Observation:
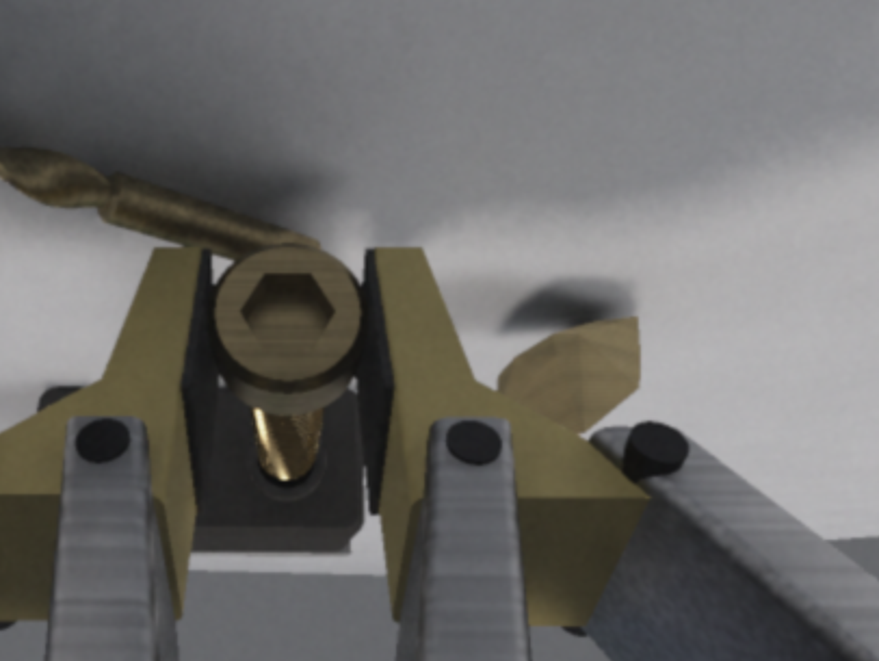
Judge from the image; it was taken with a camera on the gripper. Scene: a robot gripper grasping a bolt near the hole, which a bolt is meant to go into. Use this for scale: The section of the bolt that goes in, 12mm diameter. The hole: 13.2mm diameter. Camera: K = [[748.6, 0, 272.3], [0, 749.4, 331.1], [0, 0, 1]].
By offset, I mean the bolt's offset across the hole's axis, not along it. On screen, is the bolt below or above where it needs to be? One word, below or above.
below

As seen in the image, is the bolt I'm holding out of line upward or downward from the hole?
downward

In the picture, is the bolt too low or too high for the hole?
It's too low in the picture.
